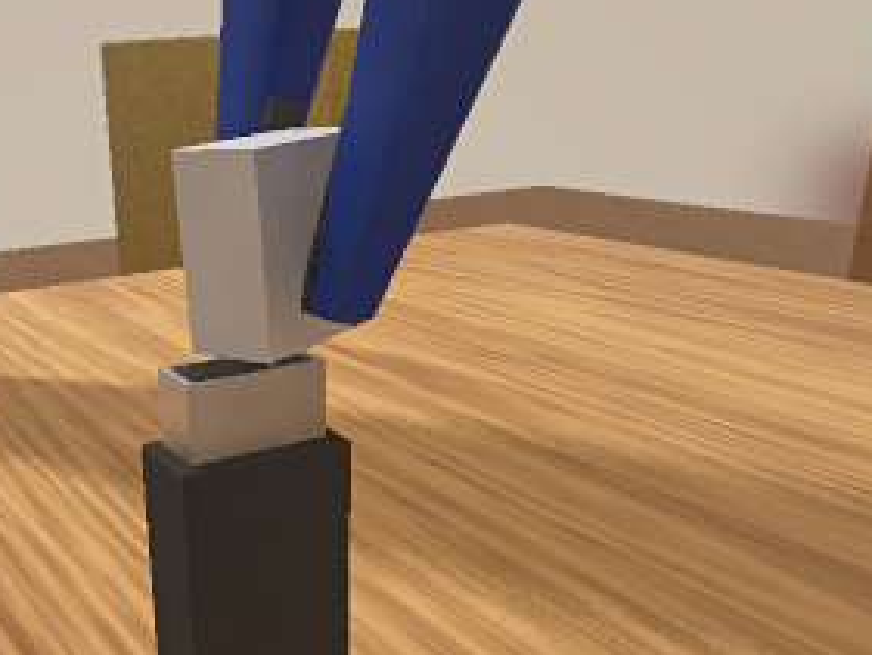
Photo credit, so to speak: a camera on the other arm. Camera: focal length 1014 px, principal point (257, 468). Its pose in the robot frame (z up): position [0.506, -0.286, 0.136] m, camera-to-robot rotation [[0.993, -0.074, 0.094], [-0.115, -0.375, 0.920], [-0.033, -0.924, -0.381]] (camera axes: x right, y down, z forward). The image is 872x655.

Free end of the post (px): (241, 363)
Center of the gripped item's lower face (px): (288, 335)
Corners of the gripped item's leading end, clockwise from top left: (193, 353), (302, 310), (377, 318), (271, 365)
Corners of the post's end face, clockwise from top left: (157, 368), (290, 344), (325, 359), (186, 385)
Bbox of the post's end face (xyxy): [157, 344, 325, 385]
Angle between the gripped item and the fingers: 19°
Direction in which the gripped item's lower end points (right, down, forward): [0.08, 0.92, 0.38]
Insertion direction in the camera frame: [0.03, 0.92, 0.38]
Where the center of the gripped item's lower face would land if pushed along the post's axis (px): (288, 355)
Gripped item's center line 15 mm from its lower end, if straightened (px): (286, 232)
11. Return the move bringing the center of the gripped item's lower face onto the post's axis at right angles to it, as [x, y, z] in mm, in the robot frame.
[-7.3, -3.0, 0.0]
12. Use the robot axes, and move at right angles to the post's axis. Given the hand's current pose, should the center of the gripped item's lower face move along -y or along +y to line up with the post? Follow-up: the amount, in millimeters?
3.0 mm -y
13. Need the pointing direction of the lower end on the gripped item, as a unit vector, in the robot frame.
[0.05, -0.01, -1.00]
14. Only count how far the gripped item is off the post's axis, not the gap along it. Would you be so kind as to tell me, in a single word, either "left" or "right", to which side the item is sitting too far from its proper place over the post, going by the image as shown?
right
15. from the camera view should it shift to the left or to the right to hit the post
to the left
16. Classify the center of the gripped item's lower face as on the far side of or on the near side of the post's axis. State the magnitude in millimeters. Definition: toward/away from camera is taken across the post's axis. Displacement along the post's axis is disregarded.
3.8 mm to the far side
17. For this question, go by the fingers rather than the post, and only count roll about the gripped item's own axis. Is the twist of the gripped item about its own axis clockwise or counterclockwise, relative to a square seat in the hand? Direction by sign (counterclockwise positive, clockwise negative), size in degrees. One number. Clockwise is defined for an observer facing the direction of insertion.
+23
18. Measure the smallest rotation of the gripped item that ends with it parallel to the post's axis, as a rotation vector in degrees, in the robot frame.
[0, 3, 0]
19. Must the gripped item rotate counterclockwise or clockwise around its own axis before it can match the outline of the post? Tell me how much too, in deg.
23° clockwise
